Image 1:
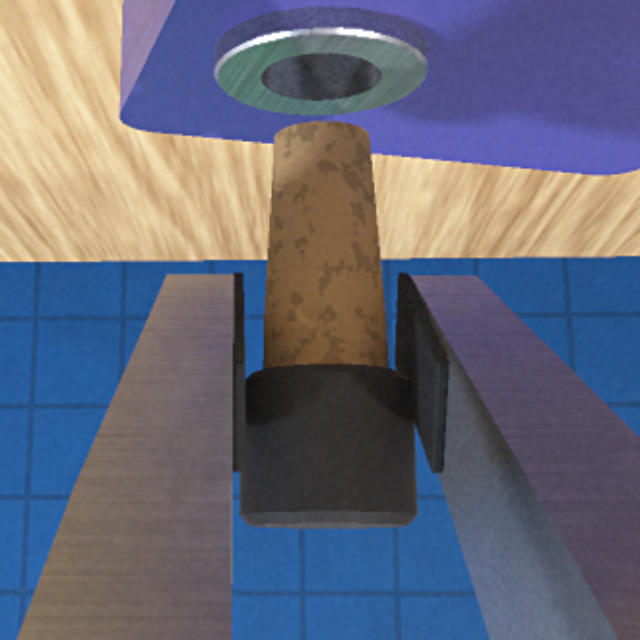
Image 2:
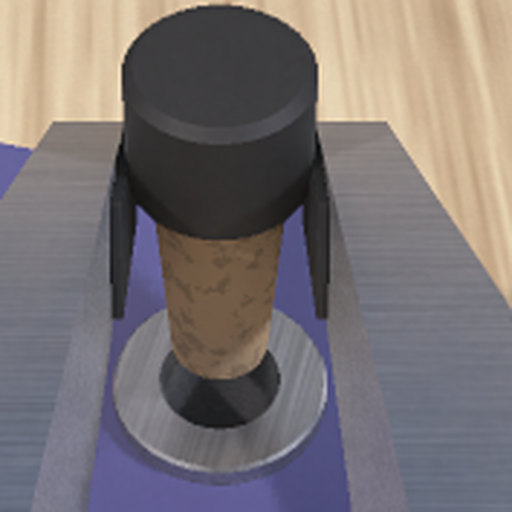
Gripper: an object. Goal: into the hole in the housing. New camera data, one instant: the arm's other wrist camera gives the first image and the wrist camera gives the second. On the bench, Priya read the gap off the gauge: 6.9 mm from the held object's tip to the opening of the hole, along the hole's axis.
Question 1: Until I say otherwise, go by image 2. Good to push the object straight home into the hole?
Yes. It's lined up and straight, so guide it straight in.
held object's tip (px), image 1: (321, 138)
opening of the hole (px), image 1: (320, 77)
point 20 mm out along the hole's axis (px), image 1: (323, 257)
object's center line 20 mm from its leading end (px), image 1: (324, 323)
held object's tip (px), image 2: (219, 339)
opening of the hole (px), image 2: (219, 377)
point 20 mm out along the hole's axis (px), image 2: (219, 259)
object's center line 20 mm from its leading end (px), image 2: (219, 214)
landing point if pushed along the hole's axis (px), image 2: (219, 377)
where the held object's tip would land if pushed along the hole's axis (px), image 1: (320, 77)
